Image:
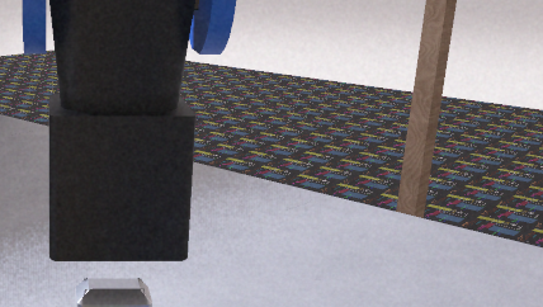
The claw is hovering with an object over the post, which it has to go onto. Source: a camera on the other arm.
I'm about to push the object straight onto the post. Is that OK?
Yes. It's lined up and straight, so push it straight on.
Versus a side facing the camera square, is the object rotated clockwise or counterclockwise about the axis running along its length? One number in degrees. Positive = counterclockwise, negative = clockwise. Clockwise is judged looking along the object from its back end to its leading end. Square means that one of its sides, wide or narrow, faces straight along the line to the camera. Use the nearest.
5.2
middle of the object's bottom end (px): (114,241)
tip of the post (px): (113,283)
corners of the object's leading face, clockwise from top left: (49,224), (172,223), (189,261), (49,262)
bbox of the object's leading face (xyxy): [49, 223, 189, 262]
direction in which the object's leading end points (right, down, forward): [-0.01, 0.95, 0.31]
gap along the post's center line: 7.5 mm
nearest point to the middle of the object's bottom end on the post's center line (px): (114,241)
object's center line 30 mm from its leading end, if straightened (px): (119,59)
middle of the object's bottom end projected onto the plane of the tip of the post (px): (113,283)
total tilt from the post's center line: 0.0°
